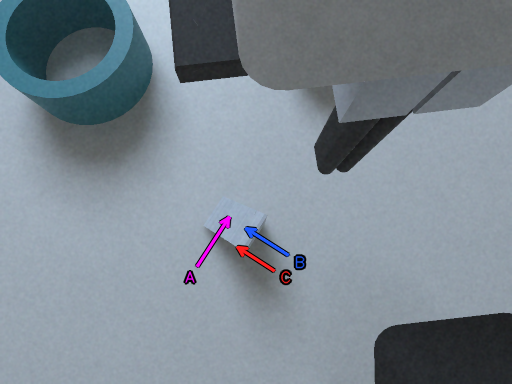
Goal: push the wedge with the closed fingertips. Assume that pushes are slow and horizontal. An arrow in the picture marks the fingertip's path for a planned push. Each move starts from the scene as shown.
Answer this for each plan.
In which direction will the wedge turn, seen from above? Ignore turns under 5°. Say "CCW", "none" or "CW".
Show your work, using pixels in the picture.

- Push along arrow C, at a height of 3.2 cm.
Center of mass: (239, 226)
Path: (273, 270) to (238, 247)
Looking along the push, its line passes 1.3 cm left of the center of mass.
Pushing on the left turns it clockwise.
Answer: CW

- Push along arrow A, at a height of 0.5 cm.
Center of mass: (239, 226)
Path: (197, 265) to (228, 217)
Looking along the push, its line passes 1.1 cm left of the center of mass.
Pushing on the left turns it clockwise.
Answer: CW
